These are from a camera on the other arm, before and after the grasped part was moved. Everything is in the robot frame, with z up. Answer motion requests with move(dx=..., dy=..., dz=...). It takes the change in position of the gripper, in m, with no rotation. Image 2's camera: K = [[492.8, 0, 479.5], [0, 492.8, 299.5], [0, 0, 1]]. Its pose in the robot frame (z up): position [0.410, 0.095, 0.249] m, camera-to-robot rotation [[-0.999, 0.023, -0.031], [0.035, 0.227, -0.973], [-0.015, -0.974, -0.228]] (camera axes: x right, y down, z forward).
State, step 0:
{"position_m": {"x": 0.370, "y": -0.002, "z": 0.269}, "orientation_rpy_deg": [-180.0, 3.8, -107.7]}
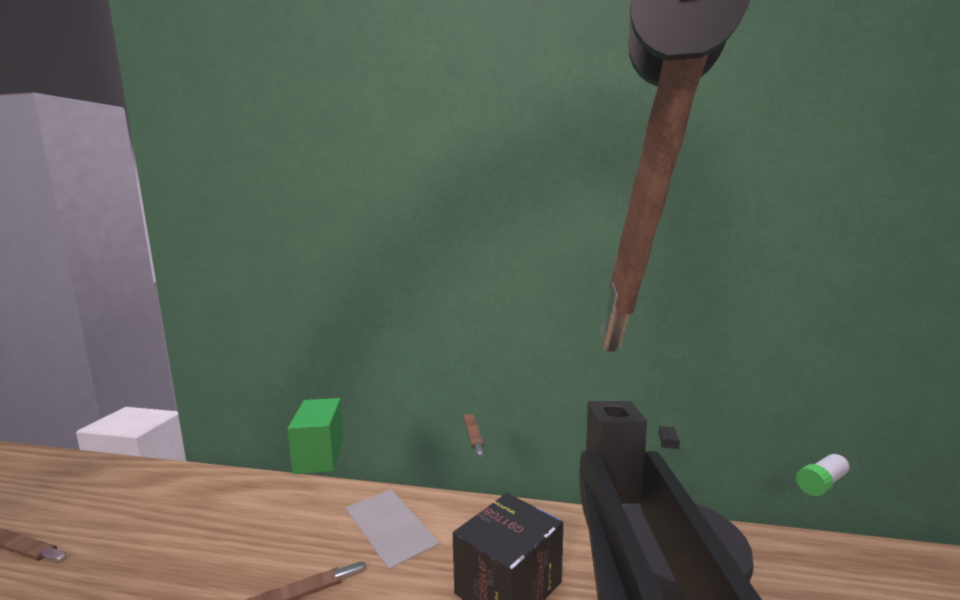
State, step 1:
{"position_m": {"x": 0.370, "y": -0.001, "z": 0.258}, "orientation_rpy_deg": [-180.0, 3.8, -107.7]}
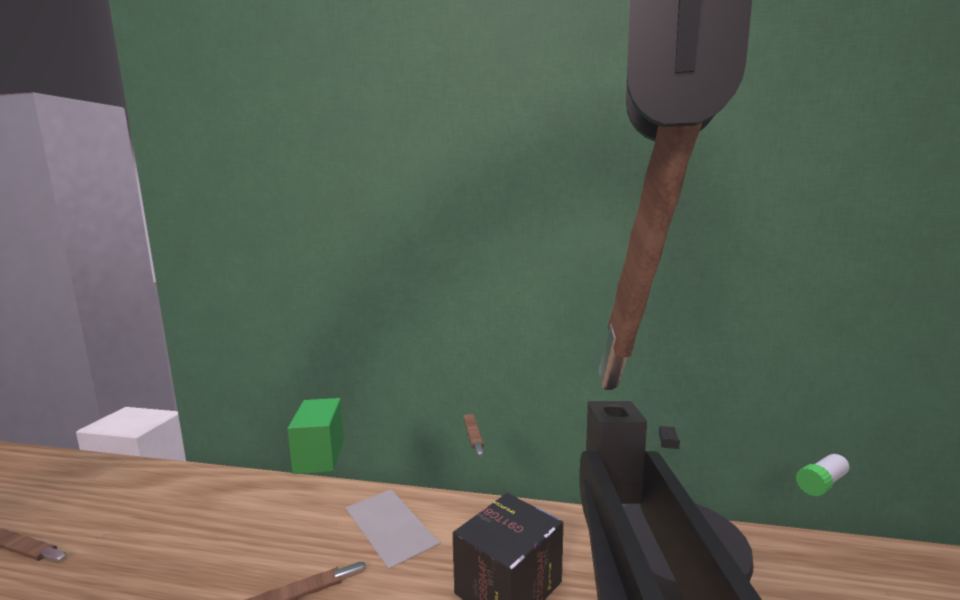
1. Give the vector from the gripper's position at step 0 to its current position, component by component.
{"x": 0.000, "y": 0.001, "z": -0.011}

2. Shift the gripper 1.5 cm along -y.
move(dx=0.000, dy=-0.015, dz=0.000)

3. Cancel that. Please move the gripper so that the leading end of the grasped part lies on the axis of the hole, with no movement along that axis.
move(dx=-0.003, dy=0.000, dz=0.000)
